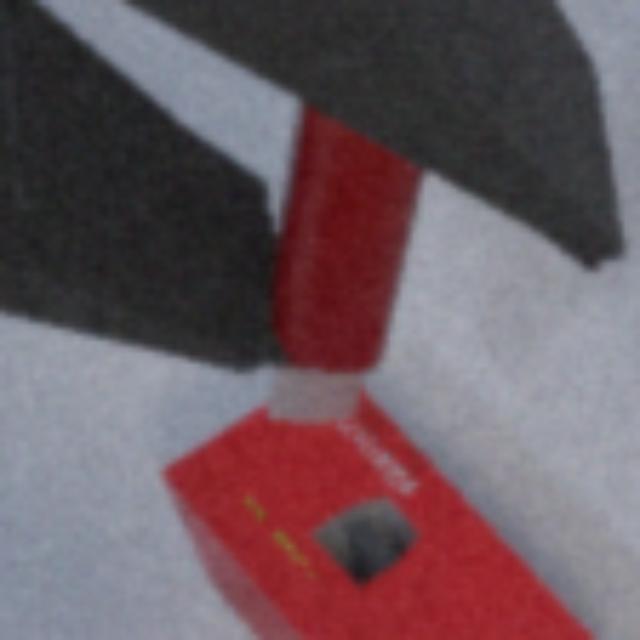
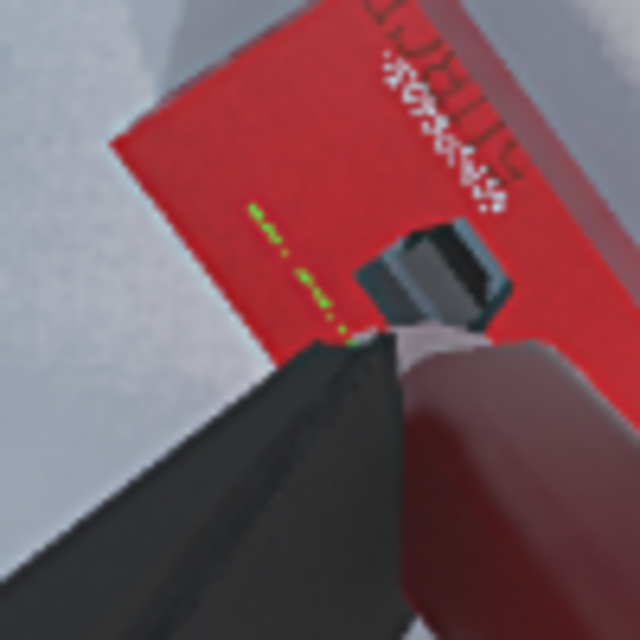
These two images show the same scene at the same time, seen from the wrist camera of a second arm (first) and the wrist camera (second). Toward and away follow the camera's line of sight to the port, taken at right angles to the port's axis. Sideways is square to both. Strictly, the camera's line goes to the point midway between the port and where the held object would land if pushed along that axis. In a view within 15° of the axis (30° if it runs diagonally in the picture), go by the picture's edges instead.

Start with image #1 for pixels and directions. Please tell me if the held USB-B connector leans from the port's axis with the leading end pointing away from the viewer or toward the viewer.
away

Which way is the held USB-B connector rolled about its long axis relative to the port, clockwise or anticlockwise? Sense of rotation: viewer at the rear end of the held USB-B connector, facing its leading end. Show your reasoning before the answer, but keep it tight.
Across its leading end, its midline runs from (270, 380) to (356, 388)
Matched to the port, that would run from (277, 402) to (349, 367)
So it's rolled about 36° clockwise
Answer: clockwise

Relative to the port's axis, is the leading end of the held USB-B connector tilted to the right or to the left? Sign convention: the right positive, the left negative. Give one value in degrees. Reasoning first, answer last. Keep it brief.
Leading end at (313, 384)
30 mm back along its center line: (350, 188)
If it were straight, that would be at (227, 158)
The difference has a component of 104.1 px to the right
At about 12.83 px/mm, that's 104.1 / 12.83 = 8.1 mm
Its rear end leans asin(8.1 / 30) = 16° that way, so its leading end points to the left
Answer: -16

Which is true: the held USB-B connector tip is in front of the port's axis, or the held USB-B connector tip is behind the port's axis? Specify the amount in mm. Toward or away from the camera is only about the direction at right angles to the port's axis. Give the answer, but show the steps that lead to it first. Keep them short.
Image #1: leading end at (313, 384), port at (369, 538)
Image #2: leading end at (417, 390), port at (439, 288)
Let g be the gap along the axis, d the offset away from image #1's camera, and s the offset to the right in image #1
s ≈ 0.3 mm
In image #1 it looks 14.2 mm out along the axis: 0.6 g + 0.8 d = 14.2
In image #2 it looks 5.8 mm out along the axis: 0.21 g - 0.79 d - 0.57 s = 5.8
Solving: g = 24.9 mm, d = -0.9 mm
Answer: 0.9 mm in front
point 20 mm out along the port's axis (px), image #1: (320, 411)
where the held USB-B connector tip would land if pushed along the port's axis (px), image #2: (447, 298)
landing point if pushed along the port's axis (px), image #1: (374, 543)
